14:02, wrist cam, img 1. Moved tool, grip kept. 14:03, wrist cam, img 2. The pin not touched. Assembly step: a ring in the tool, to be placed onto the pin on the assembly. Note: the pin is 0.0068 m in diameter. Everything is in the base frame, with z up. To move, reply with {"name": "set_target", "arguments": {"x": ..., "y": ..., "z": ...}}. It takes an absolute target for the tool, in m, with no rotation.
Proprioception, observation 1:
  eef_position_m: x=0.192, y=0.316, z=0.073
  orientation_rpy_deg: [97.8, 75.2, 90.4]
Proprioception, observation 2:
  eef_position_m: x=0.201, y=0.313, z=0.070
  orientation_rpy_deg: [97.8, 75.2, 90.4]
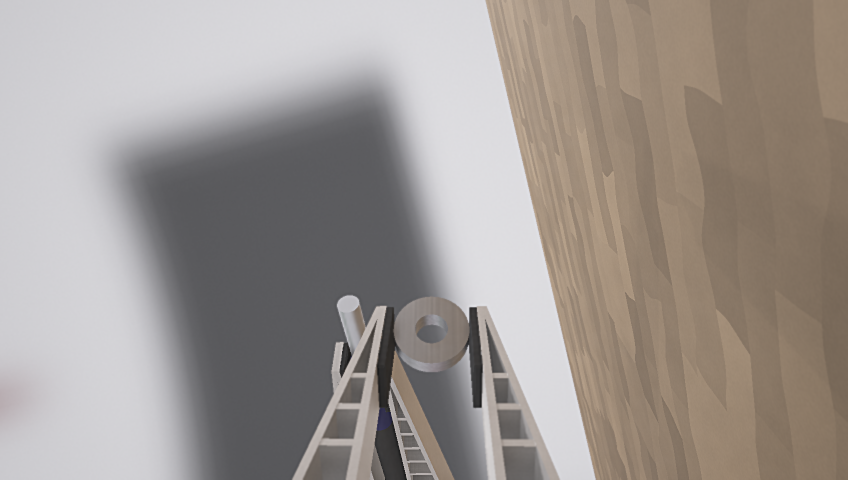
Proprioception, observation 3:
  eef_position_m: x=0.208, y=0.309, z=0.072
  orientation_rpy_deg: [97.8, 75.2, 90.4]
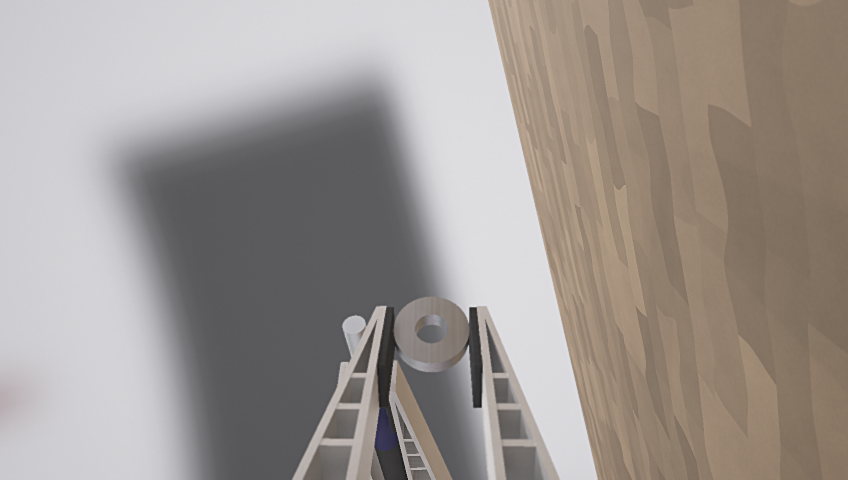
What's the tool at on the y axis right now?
0.309
